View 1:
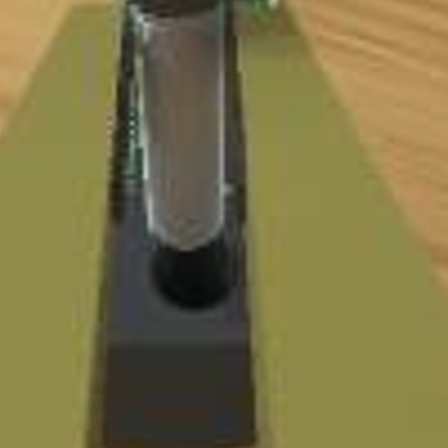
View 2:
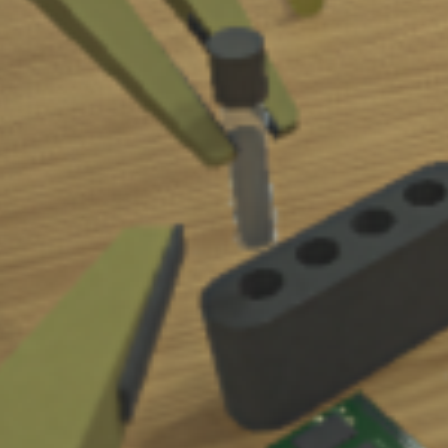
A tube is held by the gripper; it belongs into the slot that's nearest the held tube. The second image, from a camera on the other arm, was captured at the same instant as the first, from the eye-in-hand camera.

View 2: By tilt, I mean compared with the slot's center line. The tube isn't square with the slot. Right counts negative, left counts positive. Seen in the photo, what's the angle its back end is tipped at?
-4°
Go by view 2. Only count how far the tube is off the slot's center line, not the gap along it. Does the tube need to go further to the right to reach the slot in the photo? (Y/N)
N
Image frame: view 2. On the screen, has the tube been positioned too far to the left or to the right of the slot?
It has been positioned too far to the right.
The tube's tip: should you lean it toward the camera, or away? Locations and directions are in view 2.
toward
